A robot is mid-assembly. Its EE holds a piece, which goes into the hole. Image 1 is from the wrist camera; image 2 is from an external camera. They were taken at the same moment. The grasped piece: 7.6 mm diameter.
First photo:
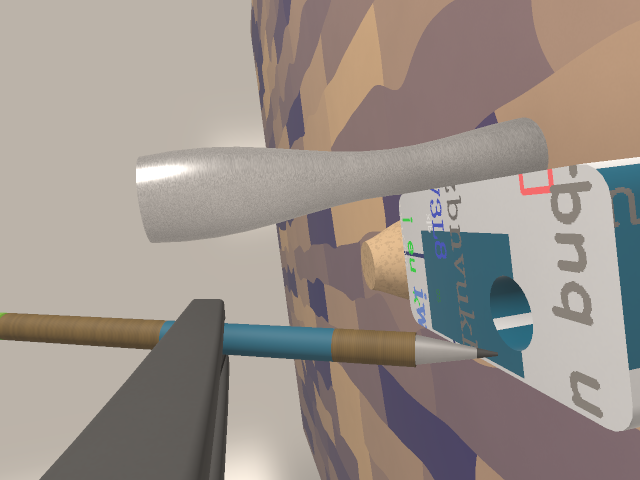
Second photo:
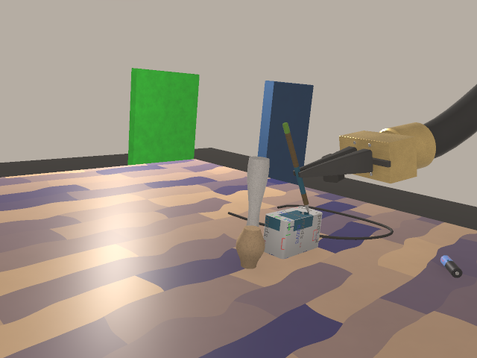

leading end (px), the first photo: (497, 354)
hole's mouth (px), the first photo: (509, 312)
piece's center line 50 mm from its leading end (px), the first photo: (276, 341)
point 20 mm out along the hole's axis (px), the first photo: (418, 328)
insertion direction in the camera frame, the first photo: [0.98, -0.13, 0.17]
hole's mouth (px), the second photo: (304, 213)
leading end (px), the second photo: (308, 213)
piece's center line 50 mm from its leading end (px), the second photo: (301, 184)
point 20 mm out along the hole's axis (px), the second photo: (306, 200)
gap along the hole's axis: 2 mm
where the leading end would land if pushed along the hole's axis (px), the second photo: (308, 215)
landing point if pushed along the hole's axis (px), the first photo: (507, 352)
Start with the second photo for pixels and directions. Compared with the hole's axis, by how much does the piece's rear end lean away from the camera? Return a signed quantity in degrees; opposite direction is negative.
-18
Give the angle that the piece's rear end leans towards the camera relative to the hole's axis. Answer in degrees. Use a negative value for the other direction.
18
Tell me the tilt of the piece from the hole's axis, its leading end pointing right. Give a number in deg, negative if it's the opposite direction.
19
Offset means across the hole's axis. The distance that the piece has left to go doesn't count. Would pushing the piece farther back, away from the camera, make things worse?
No
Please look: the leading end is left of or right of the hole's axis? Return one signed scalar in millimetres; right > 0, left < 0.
6
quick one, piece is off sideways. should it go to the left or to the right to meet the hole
to the left
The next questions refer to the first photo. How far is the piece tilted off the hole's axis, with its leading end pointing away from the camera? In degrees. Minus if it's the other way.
-22
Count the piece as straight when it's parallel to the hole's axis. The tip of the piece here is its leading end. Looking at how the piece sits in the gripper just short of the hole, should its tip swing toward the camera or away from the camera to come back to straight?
Its tip should swing 22° away from the camera.
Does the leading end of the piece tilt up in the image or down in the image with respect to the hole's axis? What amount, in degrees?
down, 13 degrees
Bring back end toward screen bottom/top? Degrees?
Toward screen bottom, 13°
